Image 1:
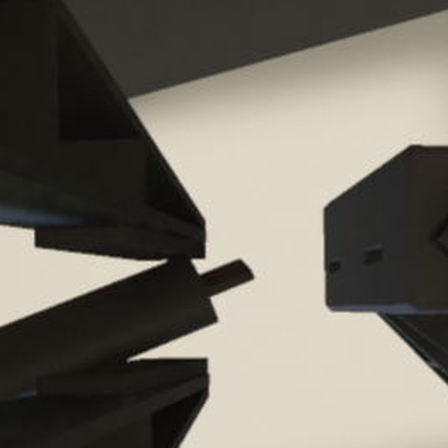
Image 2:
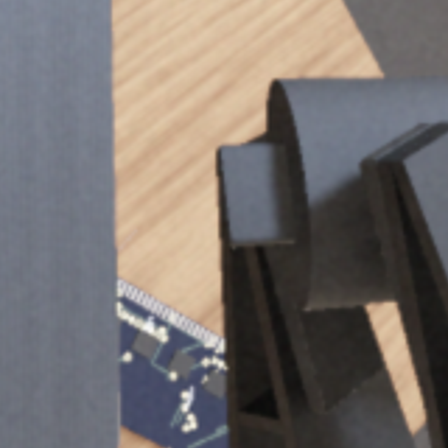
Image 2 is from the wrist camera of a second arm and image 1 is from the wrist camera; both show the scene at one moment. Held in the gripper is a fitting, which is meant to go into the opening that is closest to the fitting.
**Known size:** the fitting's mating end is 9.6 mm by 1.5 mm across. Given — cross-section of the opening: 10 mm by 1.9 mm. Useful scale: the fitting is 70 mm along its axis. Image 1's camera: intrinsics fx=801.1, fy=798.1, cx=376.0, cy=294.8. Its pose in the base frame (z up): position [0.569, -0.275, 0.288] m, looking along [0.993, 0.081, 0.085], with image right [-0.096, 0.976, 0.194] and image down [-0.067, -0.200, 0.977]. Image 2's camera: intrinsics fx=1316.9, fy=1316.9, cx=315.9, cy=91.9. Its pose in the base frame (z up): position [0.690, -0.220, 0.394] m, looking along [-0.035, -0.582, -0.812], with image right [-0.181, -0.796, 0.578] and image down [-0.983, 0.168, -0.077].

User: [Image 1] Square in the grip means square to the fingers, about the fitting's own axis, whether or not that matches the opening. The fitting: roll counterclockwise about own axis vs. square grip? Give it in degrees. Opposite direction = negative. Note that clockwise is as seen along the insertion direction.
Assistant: -15

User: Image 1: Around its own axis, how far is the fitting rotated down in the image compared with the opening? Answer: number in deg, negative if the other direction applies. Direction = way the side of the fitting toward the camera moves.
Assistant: 15

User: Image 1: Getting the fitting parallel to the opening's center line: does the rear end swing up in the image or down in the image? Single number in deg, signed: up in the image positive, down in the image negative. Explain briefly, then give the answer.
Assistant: Tip at x=247, y=268
30 mm back along its center line: x=24, y=357
If it were straight, that would be at x=5, y=271
The difference has a component of 86.7 px down in the image
At about 7.96 px/mm, that's 86.7 / 7.96 = 10.9 mm
Its rear end leans asin(10.9 / 30) = 21° that way, so its tip points up in the image
So: 21

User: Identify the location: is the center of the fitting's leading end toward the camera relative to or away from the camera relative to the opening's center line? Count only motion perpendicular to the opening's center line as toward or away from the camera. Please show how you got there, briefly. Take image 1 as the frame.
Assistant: Image 1: tip at x=247, y=268, opening at x=372, y=255
Image 2: tip at x=223, y=195, opening at x=66, y=246
Let g be the gap along the axis, d the offset away from image 1's camera, and s the offset downward in image 1
s ≈ 1.5 mm
In image 1 it looks 16.7 mm out along the axis: 0.97 g + 0.24 d = 16.7
In image 2 it looks -3.1 mm across the axis (down is positive): -1.0 d + 0.06 s = -3.1
Solving: g = 16.4 mm, d = 3.2 mm
So: away

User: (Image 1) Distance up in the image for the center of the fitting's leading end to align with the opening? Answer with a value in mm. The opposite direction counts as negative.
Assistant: 1.5

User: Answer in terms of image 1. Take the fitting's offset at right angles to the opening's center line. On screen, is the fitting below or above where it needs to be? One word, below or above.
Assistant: below

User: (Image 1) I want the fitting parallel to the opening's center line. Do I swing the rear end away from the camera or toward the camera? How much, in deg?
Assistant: away, 1°

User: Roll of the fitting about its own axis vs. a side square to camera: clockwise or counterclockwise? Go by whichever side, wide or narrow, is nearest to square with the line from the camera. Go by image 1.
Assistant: clockwise
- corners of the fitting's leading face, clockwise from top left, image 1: x=240, y=257, x=251, y=269, x=255, y=279, x=243, y=266
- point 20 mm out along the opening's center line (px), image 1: x=221, y=256
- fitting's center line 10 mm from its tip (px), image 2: x=321, y=190
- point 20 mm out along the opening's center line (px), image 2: x=242, y=227
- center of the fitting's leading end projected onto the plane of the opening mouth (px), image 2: x=75, y=207
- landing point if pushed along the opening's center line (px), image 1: x=367, y=266
